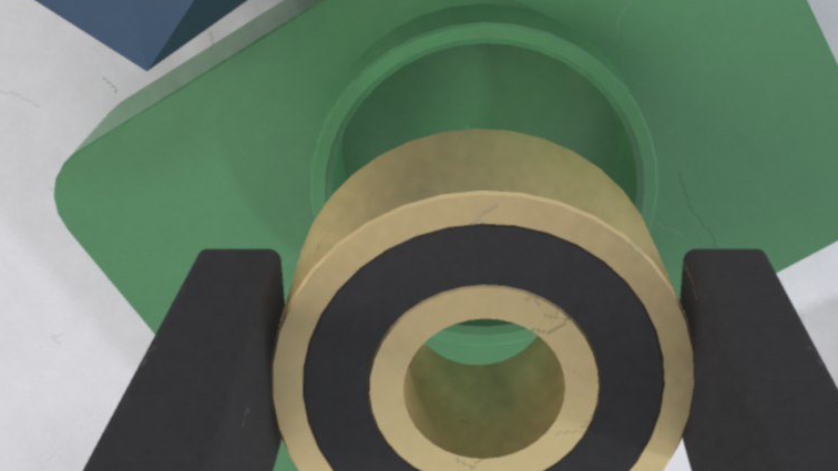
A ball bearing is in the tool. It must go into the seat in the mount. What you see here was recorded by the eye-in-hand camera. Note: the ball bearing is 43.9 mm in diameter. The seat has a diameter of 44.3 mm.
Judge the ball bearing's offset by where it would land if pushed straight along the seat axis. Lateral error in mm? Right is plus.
-2.2 mm
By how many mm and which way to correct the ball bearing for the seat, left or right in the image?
2.2 mm right
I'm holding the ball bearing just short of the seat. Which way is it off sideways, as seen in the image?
Left.
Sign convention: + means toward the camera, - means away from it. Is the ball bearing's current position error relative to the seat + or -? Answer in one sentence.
The error is -.
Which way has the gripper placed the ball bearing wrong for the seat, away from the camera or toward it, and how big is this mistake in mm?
Away from the camera, 1.6 mm.
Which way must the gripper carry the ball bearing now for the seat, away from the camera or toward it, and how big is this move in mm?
Toward the camera, 1.6 mm.
